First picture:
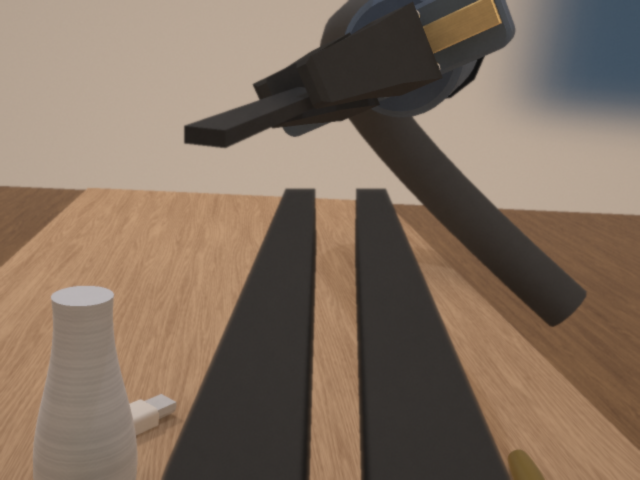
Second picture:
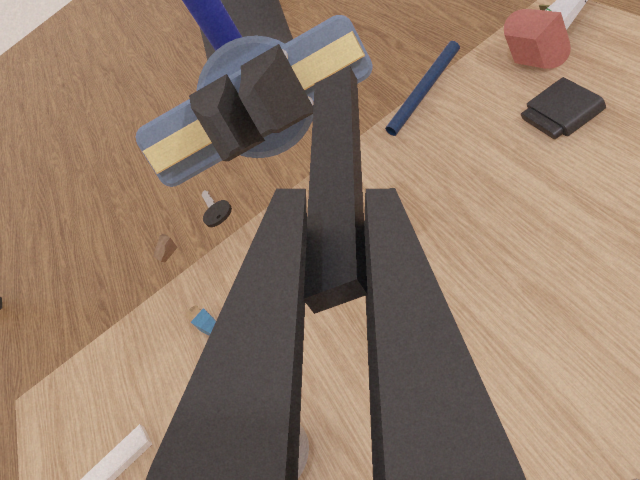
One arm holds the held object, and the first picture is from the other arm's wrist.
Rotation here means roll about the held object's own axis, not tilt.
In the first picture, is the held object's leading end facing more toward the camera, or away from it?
toward
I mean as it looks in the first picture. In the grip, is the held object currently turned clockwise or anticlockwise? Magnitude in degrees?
clockwise, 27.5°
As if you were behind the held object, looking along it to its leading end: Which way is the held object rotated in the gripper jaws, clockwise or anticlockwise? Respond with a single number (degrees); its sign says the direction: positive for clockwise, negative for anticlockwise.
-27.5
